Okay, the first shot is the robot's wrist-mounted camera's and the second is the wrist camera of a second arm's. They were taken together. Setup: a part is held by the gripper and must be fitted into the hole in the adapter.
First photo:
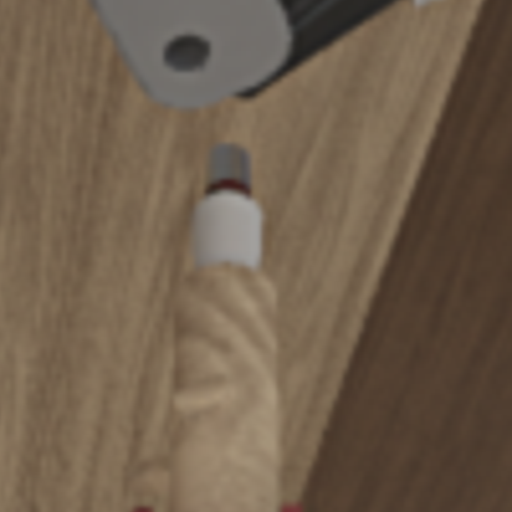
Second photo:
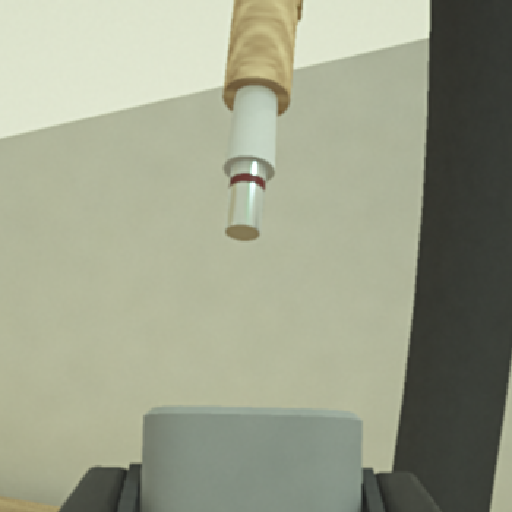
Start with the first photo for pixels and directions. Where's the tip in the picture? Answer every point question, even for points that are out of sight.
[228, 159]

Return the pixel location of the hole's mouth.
[187, 54]

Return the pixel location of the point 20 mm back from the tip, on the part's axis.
[226, 276]

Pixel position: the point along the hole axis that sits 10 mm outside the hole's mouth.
[199, 97]

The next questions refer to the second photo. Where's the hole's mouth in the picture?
[217, 414]

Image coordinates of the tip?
[242, 233]

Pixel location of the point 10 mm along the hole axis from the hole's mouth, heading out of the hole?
[219, 349]

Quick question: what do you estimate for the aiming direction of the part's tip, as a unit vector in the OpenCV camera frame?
[-0.10, 0.97, -0.23]

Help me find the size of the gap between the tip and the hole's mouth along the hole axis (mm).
27.6

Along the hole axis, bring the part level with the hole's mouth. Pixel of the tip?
[237, 413]

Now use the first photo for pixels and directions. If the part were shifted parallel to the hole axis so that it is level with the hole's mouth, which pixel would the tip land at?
[191, 32]

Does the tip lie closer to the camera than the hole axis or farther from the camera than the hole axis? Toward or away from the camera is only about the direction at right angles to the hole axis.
closer

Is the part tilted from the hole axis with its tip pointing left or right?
right

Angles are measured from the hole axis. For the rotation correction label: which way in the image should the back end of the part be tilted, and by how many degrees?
Right, 11°

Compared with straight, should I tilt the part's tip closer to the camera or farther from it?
Closer to the camera.

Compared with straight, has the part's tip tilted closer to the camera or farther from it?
Farther from the camera.
